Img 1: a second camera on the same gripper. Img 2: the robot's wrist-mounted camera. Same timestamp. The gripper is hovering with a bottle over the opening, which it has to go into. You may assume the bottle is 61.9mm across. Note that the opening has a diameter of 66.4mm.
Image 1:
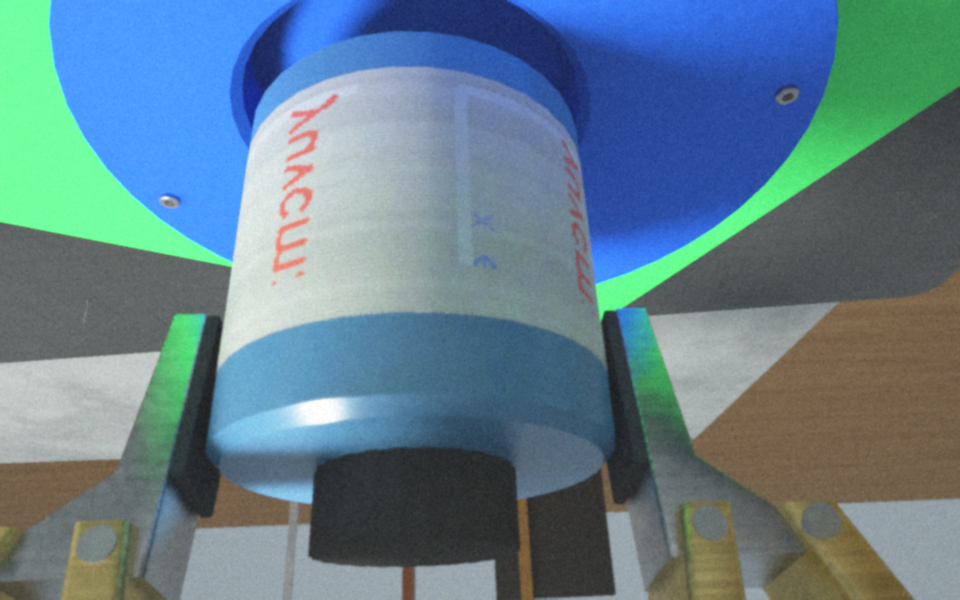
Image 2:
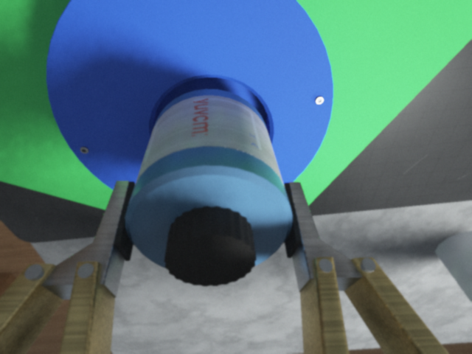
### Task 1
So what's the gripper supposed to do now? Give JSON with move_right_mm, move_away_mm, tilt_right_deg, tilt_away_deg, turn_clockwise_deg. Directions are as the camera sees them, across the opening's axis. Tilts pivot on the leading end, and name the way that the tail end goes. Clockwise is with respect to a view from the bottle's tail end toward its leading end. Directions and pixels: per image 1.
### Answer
{"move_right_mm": -0.7, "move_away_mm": -0.1, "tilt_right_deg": 0, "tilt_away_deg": 0, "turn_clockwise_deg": 0}
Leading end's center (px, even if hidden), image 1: (417, 150)
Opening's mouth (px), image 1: (414, 126)
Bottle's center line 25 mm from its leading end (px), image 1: (417, 259)
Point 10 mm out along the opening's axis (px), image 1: (414, 166)
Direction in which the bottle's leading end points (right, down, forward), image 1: [-0.04, -0.89, 0.46]
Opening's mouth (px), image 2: (212, 136)
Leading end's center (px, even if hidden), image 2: (211, 142)
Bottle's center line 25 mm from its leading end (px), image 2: (211, 170)
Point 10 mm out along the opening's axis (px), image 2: (212, 146)
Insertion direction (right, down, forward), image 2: [-0.06, -0.64, 0.77]
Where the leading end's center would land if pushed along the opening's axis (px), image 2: (211, 136)
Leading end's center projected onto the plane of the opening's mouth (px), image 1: (417, 127)
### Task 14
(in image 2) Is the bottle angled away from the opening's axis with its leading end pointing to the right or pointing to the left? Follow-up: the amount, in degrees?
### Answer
0°
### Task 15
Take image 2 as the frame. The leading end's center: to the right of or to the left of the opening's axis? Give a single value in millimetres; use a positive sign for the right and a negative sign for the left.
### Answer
-0.7
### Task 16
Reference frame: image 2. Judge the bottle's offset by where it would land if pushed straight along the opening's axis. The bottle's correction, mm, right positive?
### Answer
0.7 mm
